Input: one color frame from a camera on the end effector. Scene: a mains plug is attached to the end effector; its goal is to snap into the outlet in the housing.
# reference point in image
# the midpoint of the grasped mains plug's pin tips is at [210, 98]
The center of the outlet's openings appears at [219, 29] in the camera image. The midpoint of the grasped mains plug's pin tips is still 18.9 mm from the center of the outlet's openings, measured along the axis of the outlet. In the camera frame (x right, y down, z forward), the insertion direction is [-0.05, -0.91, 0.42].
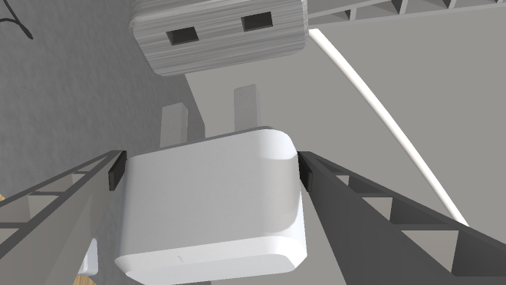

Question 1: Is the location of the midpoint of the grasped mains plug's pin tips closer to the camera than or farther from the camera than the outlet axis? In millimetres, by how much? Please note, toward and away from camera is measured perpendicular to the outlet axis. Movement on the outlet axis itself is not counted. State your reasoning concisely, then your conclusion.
Tip at [210, 98], outlet at [219, 29]
Gap along the axis ≈ 18.9 mm
Pushed straight in, it lands at [207, 46]
Its miss has a component of 16.3 px farther from the camera
Scale that way ≈ 2.33 px/mm
Offset = 16.3 / 2.33 = 7.0 mm
So: 7.0 mm farther
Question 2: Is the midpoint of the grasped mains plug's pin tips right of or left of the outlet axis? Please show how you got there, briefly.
Tip at [210, 98], outlet at [219, 29]
Gap along the axis ≈ 18.9 mm
Pushed straight in, it lands at [207, 46]
Its miss has a component of 12.8 px left
Scale that way ≈ 3.38 px/mm
Offset = 12.8 / 3.38 = 3.8 mm
So: Left
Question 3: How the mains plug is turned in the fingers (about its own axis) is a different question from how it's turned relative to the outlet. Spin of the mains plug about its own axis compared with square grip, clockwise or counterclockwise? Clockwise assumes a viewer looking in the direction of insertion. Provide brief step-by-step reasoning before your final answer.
Across its tip, its midline runs from [165, 109] to [257, 87]
Square in the fingers, that would run from [160, 98] to [259, 98]
So it's rolled about 22° counterclockwise
So: Counterclockwise
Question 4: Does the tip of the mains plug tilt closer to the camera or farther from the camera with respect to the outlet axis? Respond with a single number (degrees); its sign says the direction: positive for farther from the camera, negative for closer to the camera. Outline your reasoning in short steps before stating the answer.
Tip at [210, 98]
50 mm back along its center line: [208, 269]
If it were straight, that would be at [218, 272]
The difference has a component of 2.7 px closer to the camera
At about 1.03 px/mm, that's 2.7 / 1.03 = 2.6 mm
Its rear end leans asin(2.6 / 50) = 3° that way, so its tip points farther from the camera
So: 3
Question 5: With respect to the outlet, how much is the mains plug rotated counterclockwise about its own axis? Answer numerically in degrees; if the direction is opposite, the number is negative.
9
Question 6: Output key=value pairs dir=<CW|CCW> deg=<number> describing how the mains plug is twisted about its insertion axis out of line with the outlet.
dir=CCW deg=9
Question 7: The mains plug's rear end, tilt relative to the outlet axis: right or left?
Left
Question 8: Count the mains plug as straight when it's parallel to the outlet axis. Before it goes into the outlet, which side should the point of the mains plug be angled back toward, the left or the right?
It should be angled back toward the left.
